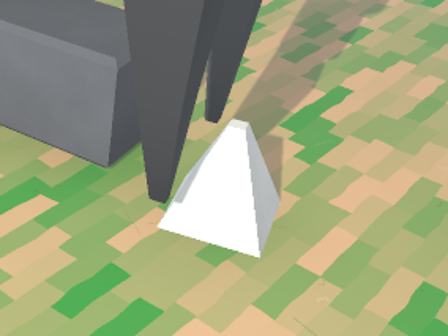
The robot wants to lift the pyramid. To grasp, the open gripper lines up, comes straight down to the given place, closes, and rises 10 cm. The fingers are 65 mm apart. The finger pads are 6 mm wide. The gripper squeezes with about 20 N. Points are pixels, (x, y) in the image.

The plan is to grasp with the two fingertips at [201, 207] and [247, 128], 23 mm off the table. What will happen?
It's held firmly, and lifts cleanly.
